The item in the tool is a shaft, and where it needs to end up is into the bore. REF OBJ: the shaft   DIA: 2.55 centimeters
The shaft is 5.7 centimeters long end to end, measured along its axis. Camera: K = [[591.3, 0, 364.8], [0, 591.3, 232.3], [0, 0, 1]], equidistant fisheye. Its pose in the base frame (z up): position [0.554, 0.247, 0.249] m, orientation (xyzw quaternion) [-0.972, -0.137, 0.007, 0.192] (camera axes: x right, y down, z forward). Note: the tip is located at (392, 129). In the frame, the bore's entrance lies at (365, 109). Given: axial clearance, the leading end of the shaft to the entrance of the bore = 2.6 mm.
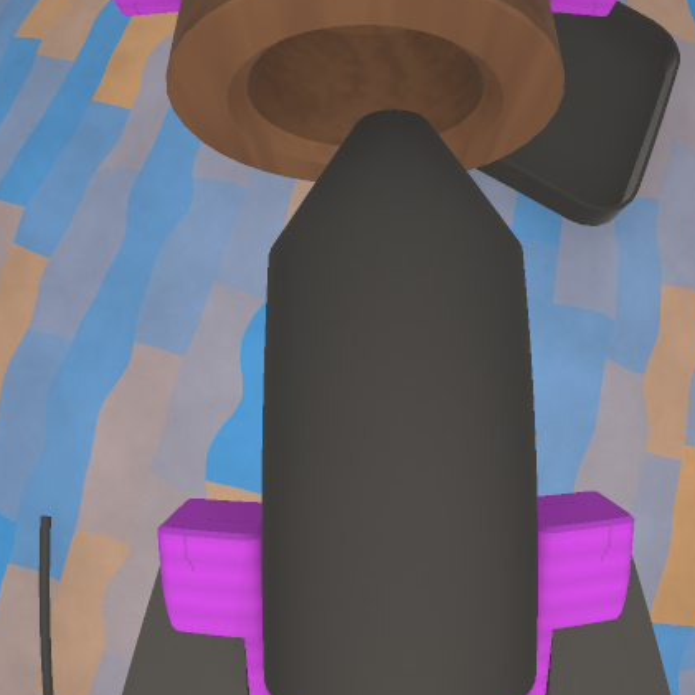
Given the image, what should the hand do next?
Tilt the shaft's tail end 2.3° away from the camera, pivoting on its tip. Move the shaft 3.0 mm left. Then guide it straight in.
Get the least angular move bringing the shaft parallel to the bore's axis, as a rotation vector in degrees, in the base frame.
[2, 1, 0]
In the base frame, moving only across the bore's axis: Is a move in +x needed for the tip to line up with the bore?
no
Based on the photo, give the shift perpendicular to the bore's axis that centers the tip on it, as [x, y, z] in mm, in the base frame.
[-2.9, -0.8, -0.1]
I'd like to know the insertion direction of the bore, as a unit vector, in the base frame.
[-0.27, 0.96, 0.07]
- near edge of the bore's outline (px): (361, 38)
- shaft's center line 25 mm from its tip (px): (397, 357)
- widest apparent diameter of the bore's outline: 240 px
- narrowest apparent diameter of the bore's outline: 122 px
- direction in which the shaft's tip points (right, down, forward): [-0.01, -0.94, 0.35]
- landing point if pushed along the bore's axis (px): (391, 109)
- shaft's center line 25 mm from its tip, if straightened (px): (395, 358)
